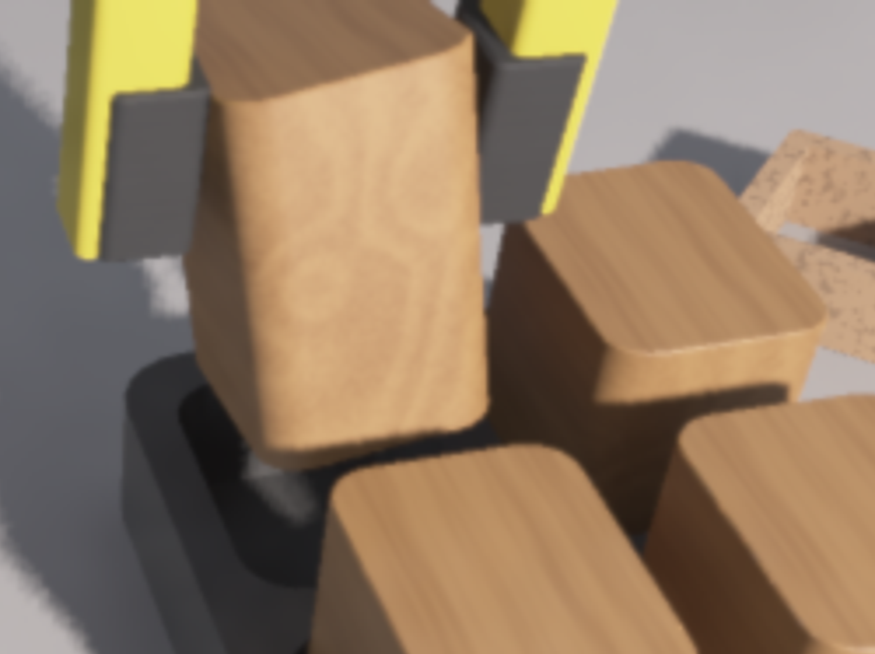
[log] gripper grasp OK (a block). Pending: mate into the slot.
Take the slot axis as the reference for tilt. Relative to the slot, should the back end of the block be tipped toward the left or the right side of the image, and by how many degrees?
Toward the right side, 12 degrees

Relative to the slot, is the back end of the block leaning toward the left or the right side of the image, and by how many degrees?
Toward the left side, 12 degrees

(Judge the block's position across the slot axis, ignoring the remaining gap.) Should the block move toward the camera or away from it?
toward

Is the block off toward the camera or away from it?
away

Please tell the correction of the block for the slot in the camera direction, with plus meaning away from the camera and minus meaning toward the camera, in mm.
-1.4 mm

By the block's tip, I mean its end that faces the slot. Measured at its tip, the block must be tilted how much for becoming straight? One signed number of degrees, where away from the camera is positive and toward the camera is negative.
+8°

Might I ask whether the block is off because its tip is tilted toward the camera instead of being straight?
Yes

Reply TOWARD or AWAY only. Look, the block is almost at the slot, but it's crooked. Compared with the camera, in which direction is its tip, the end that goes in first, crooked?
TOWARD
